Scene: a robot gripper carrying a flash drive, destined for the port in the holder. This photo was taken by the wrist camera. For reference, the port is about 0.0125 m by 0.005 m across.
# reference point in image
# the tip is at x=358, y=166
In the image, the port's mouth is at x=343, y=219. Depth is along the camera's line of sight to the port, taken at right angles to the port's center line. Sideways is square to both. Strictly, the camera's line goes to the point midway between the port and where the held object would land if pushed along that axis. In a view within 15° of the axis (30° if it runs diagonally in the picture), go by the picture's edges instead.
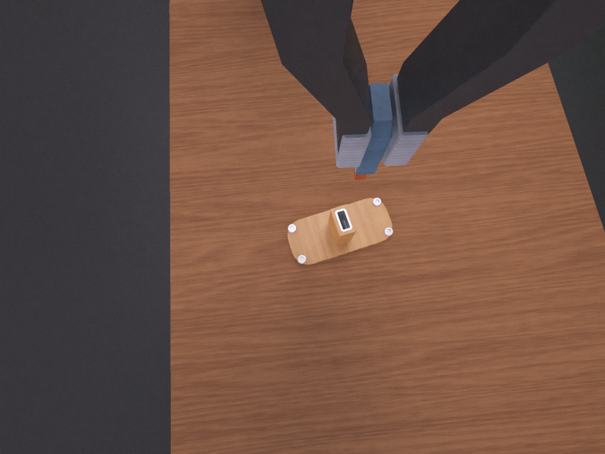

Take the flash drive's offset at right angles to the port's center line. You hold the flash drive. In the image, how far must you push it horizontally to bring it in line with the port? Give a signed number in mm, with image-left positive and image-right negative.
-1.7 mm
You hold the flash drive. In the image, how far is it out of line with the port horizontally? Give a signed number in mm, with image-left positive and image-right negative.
+1.7 mm
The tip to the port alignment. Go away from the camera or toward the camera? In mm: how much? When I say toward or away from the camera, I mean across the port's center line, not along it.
Toward, 2.2 mm
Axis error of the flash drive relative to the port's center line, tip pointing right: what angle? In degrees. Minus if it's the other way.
0
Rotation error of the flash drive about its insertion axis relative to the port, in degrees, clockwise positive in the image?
+15
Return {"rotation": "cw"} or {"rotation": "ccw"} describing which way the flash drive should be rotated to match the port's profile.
{"rotation": "ccw"}
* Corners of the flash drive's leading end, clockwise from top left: x=352, y=154, x=362, y=153, x=365, y=179, x=354, y=180
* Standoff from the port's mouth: 75.1 mm
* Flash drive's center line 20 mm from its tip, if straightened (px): x=366, y=143
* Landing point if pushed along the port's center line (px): x=342, y=216
